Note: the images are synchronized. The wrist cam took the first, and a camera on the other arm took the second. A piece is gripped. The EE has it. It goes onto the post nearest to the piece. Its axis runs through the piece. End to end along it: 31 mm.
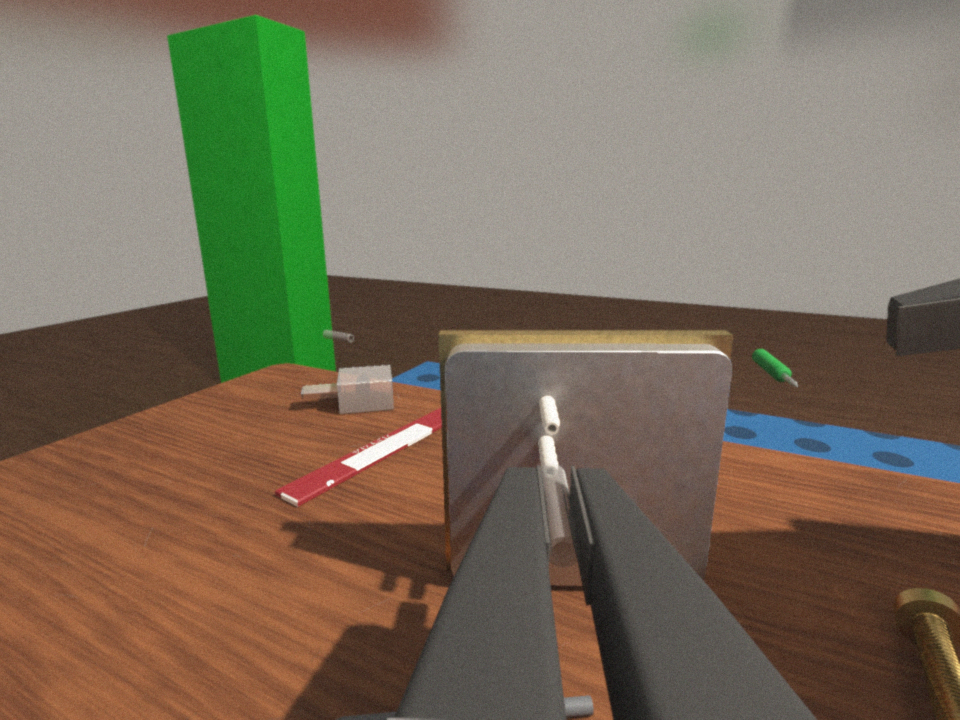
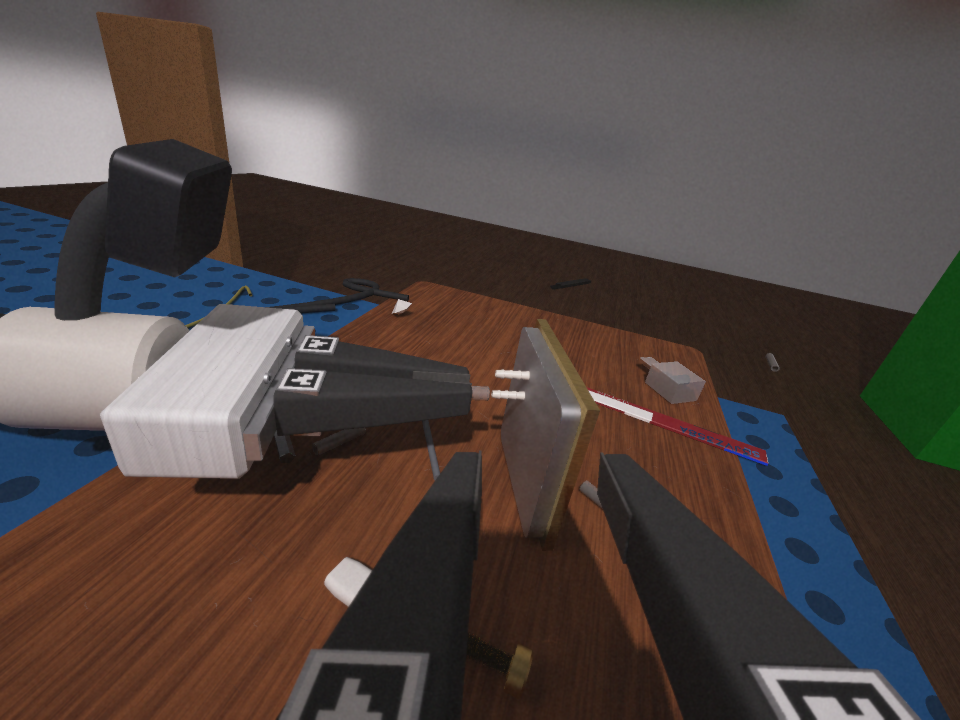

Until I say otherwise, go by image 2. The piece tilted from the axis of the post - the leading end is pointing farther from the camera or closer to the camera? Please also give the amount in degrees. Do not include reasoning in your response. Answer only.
0°
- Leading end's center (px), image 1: (551, 475)
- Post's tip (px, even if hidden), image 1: (550, 472)
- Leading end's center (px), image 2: (488, 393)
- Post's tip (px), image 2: (492, 394)
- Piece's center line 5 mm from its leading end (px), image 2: (478, 393)
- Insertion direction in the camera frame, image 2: [0.98, 0.07, 0.17]
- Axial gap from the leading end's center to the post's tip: 1.9 mm
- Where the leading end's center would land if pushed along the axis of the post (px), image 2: (492, 394)
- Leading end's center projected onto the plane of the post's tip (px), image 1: (550, 471)
